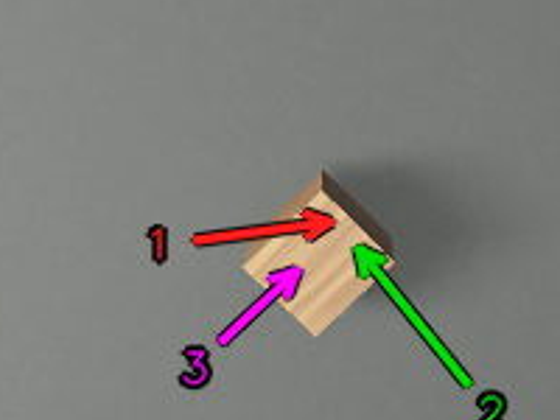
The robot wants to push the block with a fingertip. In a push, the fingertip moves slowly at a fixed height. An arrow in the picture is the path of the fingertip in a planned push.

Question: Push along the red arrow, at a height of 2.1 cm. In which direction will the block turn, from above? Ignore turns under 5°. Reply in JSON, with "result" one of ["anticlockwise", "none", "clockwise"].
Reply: {"result": "clockwise"}

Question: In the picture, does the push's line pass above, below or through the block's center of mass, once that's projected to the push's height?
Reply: Above it

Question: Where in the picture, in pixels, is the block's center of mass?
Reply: (319, 250)

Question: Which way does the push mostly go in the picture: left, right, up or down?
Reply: right

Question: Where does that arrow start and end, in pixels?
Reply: From (196, 240) to (329, 222)
